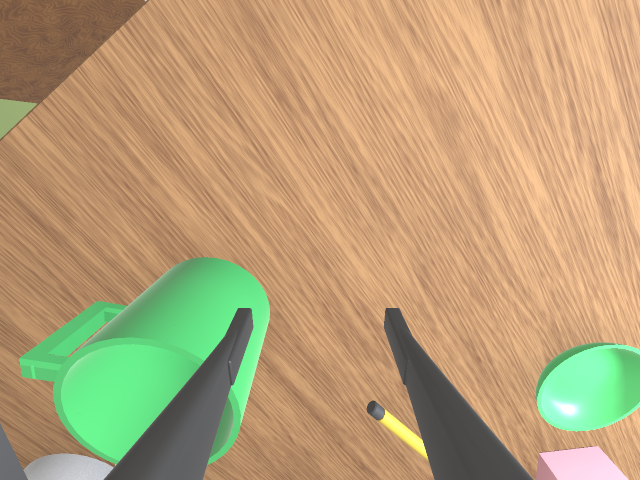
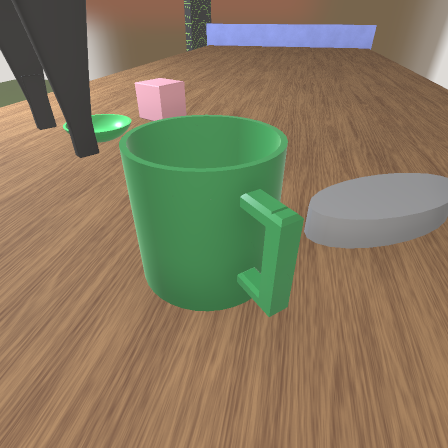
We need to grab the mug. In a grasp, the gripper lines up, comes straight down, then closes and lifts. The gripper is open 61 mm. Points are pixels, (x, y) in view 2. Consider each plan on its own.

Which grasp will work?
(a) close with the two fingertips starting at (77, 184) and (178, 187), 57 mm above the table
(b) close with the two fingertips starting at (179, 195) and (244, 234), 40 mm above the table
(a)
